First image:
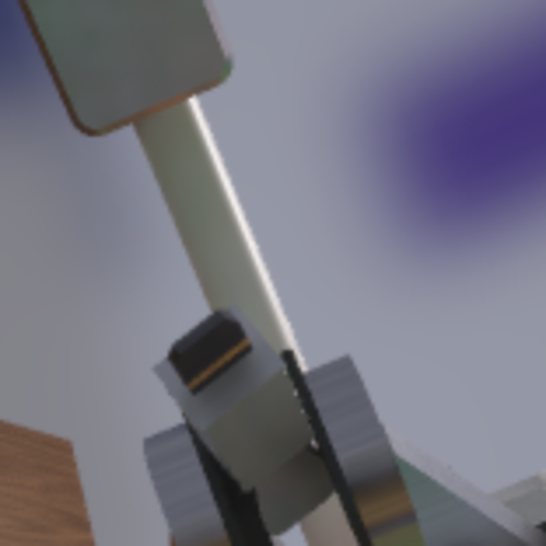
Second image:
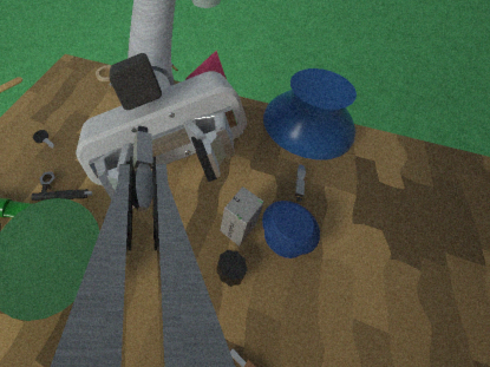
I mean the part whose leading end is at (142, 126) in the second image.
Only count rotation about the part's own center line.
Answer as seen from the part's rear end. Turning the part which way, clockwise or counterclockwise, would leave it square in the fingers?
Counterclockwise
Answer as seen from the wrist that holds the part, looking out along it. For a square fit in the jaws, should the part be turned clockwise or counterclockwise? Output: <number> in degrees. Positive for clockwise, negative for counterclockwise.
-17
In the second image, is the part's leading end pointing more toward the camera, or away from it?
Away
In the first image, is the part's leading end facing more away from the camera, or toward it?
Toward
